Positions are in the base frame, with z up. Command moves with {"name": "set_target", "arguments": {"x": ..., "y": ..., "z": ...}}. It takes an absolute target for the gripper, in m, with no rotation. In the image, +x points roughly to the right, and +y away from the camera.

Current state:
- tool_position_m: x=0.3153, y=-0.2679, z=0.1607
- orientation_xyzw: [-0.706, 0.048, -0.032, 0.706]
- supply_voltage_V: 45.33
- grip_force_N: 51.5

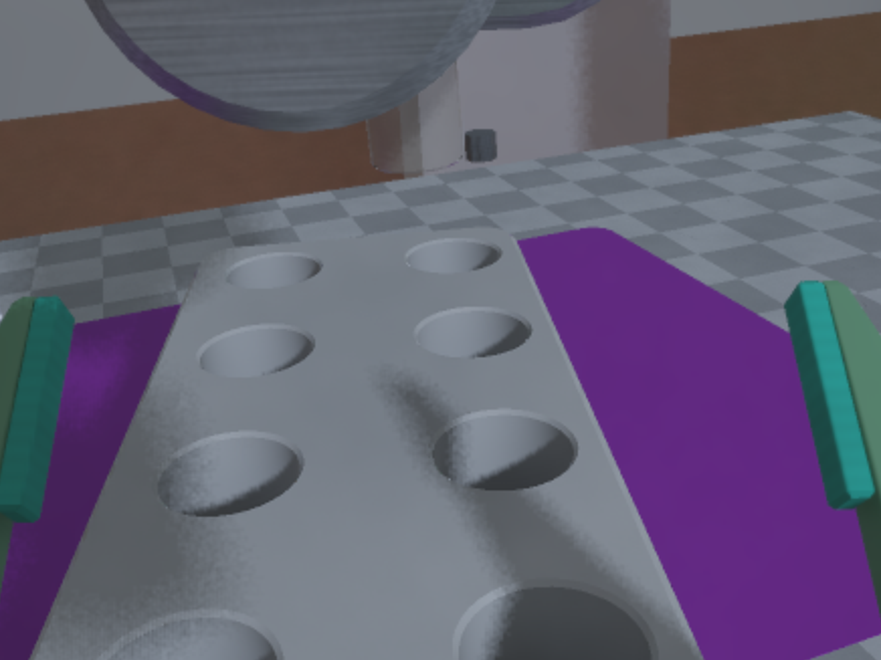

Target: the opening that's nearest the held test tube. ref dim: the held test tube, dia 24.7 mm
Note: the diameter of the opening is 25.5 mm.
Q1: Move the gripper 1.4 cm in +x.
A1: {"name": "set_target", "arguments": {"x": 0.3293, "y": -0.2679, "z": 0.1607}}
